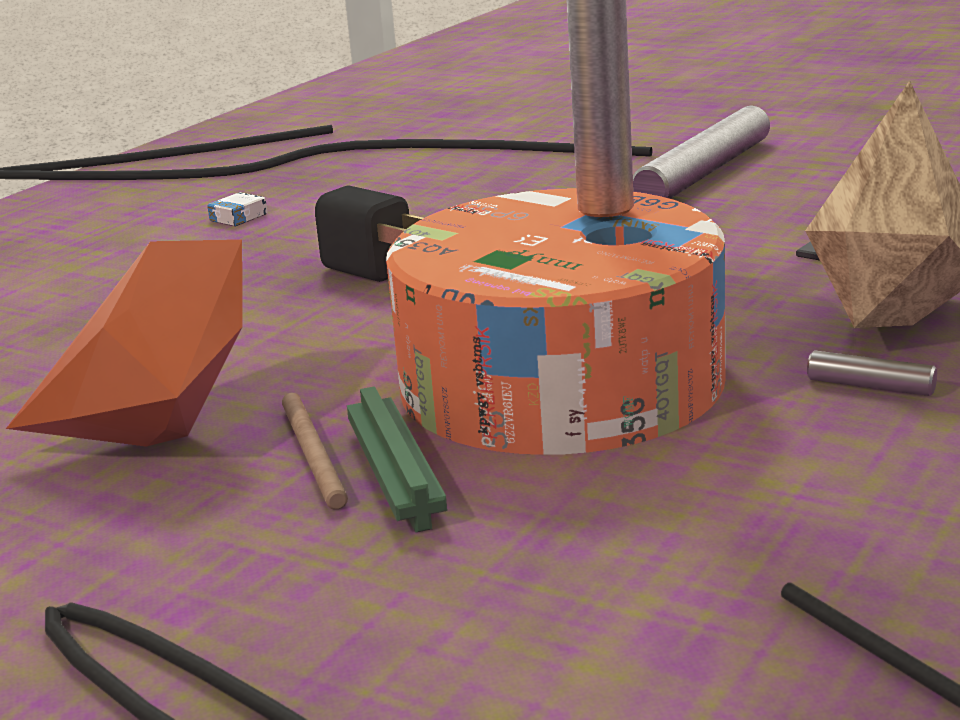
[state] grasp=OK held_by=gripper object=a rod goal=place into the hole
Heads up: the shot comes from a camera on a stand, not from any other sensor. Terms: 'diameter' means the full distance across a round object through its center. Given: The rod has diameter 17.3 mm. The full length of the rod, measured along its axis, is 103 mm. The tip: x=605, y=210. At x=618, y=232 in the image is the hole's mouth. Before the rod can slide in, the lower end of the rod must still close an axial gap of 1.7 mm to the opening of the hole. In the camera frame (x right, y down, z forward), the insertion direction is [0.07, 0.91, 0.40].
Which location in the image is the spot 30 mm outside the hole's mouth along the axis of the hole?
x=614, y=134
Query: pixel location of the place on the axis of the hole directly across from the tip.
x=618, y=226
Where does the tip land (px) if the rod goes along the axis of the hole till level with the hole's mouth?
x=606, y=215
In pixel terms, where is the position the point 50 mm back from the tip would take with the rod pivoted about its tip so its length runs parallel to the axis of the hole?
x=599, y=48
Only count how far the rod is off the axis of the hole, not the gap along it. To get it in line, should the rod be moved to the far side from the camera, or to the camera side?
To the camera side, 16 mm.
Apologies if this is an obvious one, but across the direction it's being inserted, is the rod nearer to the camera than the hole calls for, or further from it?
further
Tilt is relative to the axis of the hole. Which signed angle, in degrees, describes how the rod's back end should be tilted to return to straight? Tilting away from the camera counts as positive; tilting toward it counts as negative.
-3°
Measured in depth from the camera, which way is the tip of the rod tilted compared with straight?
Toward the camera
